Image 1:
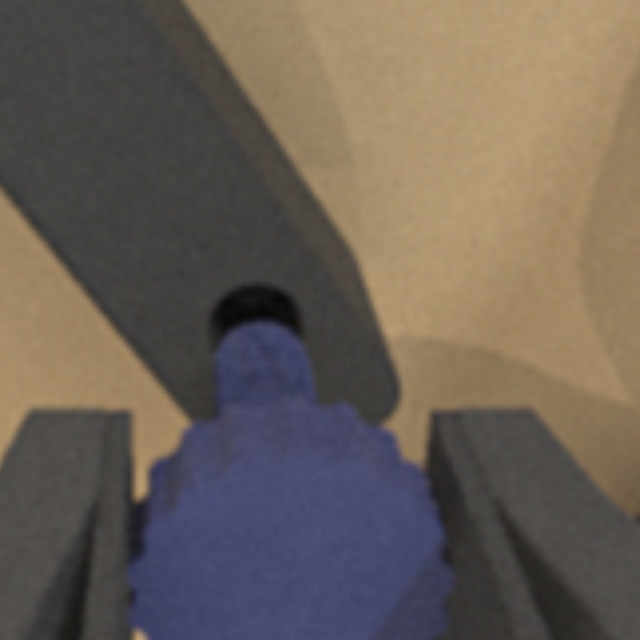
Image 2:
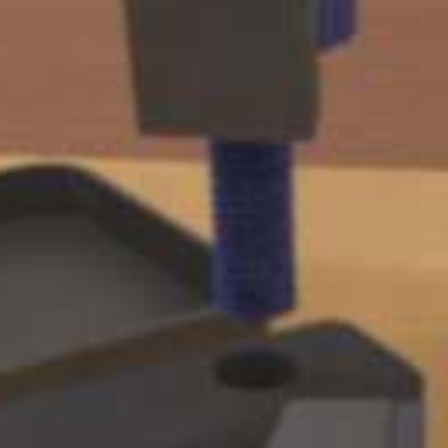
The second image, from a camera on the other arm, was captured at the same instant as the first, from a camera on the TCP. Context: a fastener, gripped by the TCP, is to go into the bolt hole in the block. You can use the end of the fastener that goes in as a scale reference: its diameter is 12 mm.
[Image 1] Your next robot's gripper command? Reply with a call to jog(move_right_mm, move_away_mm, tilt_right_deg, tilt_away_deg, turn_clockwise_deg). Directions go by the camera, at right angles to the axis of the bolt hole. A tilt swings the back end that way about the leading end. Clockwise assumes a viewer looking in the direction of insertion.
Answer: jog(0.0, -0.5, 0, 0, 0)
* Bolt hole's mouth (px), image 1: (256, 331)
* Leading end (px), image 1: (260, 367)
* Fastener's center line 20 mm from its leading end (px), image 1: (270, 442)
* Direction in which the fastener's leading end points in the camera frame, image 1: [0.00, -0.54, 0.84]
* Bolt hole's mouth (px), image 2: (256, 370)
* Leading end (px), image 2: (256, 305)
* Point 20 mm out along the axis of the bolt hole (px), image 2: (250, 240)
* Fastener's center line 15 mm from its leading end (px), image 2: (252, 204)
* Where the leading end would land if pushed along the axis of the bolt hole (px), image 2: (259, 370)
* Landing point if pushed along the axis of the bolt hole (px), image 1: (256, 334)
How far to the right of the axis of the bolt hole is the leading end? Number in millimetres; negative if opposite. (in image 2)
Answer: 0.5
